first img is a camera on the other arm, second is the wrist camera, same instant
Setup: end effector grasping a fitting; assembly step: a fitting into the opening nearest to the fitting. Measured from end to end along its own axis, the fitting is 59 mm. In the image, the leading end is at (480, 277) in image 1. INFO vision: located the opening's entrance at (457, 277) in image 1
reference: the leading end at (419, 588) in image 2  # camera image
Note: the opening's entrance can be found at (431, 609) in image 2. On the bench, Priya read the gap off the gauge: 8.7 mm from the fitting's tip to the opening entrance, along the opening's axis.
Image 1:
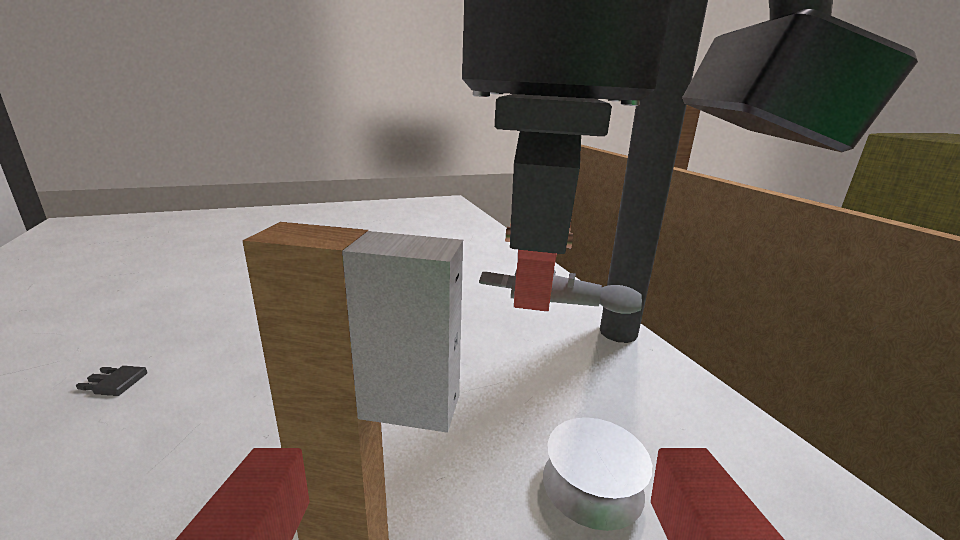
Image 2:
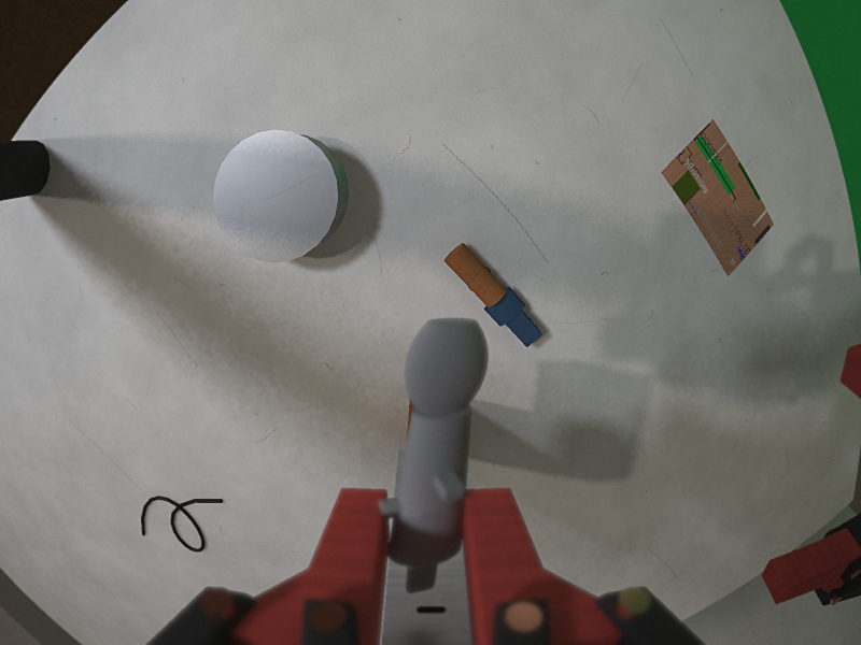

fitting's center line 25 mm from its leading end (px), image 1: (545, 287)
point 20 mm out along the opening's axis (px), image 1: (509, 283)
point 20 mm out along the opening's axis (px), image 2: (432, 555)
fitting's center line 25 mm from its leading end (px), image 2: (430, 504)
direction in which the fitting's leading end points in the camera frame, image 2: [-0.09, 0.95, 0.30]
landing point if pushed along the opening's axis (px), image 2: (420, 610)
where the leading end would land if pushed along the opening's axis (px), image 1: (458, 274)
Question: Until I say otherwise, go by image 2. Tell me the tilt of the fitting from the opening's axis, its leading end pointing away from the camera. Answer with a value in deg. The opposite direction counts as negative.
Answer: -1
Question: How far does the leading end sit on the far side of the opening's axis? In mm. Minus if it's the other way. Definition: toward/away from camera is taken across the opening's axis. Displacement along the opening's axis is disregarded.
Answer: -0.1
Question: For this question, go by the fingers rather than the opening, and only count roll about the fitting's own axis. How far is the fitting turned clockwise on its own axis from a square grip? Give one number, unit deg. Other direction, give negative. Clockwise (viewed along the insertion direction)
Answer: -20
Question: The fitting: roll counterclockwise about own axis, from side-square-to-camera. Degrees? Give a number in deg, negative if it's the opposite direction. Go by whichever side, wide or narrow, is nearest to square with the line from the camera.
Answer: +25
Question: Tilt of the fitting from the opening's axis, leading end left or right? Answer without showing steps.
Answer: left
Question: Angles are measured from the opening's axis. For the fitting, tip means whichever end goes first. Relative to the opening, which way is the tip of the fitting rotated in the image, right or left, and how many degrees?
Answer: Left, 5 degrees
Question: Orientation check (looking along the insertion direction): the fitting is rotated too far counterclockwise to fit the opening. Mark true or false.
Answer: True
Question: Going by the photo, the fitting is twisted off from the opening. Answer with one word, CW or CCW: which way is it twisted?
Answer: CCW
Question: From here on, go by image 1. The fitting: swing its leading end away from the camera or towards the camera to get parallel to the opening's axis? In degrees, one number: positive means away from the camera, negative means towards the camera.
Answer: -4
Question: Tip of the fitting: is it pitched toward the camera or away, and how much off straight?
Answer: Away, 4°
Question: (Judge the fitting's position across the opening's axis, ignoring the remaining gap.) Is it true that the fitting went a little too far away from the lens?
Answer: Yes
